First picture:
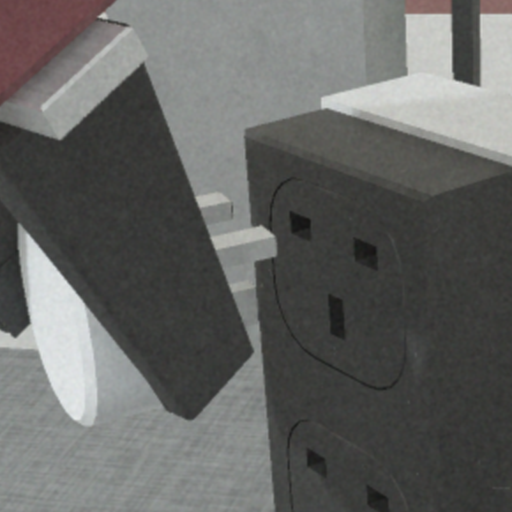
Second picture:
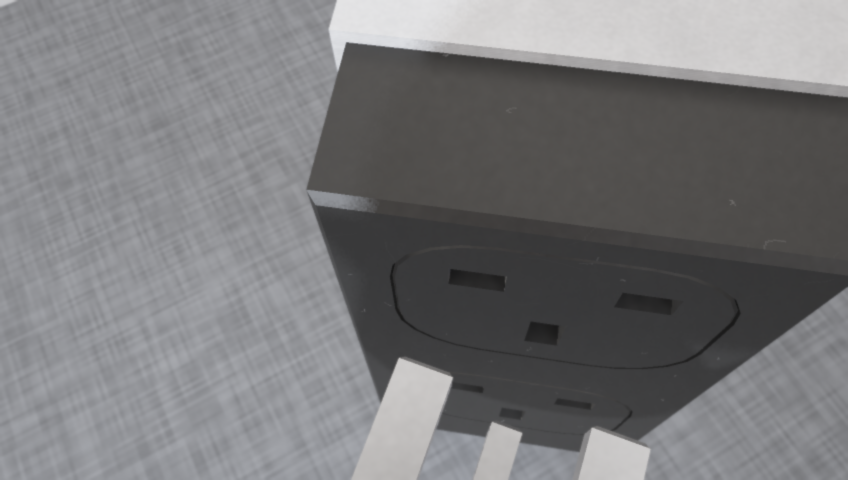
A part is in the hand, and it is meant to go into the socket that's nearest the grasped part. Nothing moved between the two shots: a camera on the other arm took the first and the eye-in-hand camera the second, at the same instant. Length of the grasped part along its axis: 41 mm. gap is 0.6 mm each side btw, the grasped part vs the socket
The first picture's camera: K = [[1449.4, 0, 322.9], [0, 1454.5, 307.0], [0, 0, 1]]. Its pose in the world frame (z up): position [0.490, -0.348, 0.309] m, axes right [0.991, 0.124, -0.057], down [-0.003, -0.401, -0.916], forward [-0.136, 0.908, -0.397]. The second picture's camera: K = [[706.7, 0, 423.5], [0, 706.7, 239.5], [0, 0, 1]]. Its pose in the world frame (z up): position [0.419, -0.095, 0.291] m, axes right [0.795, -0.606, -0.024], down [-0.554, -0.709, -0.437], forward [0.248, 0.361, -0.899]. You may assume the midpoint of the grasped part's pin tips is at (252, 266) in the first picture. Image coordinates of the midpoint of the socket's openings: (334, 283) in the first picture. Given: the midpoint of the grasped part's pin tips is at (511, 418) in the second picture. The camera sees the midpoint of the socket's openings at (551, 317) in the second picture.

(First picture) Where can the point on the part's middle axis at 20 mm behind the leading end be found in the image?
(157, 289)
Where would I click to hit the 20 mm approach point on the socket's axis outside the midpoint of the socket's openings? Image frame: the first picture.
(253, 310)
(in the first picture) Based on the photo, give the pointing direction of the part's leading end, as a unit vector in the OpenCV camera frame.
[0.90, -0.22, 0.37]
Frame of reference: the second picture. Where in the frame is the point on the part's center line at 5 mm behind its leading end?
(498, 457)
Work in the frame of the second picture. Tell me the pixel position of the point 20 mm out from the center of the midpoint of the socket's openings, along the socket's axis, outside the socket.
(538, 461)
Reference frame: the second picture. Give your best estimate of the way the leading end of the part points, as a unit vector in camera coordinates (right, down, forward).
[0.35, -0.85, 0.40]
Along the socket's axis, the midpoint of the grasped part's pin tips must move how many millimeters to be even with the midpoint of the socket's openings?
17 mm
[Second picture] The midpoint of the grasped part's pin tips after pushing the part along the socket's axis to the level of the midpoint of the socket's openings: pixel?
(524, 294)
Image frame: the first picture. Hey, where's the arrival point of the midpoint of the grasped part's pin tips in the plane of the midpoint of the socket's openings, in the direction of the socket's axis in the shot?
(319, 245)
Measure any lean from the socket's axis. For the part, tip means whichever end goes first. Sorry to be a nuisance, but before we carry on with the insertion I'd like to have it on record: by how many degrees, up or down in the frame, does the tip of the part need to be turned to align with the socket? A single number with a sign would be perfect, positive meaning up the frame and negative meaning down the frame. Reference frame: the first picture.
+4°
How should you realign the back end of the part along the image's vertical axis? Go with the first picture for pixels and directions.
Tilt it down
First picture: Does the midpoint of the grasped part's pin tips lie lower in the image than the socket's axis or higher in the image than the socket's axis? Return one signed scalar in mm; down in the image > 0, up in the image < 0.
-8
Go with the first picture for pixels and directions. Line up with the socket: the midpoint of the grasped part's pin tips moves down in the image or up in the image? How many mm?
8 mm down
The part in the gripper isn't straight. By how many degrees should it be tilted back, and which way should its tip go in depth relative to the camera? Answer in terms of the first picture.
10°, tip away from the camera
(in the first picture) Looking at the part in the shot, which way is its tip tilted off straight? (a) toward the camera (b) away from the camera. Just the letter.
a
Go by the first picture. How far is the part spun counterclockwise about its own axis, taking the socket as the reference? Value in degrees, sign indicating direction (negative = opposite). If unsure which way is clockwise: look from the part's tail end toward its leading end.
-1
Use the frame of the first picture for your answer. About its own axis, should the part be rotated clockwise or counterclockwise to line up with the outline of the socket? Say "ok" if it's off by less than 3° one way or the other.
ok
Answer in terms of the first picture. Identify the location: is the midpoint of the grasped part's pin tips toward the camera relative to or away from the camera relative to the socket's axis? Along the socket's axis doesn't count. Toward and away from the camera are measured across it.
Away
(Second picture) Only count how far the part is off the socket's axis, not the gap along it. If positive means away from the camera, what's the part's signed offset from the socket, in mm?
-7 mm
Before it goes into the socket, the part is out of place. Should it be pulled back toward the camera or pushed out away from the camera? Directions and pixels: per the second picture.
Pushed out
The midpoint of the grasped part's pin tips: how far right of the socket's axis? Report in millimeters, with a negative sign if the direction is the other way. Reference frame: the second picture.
-4
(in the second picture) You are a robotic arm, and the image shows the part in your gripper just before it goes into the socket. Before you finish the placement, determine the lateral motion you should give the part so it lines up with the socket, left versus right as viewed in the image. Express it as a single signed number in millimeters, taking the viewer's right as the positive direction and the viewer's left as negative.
+4 mm
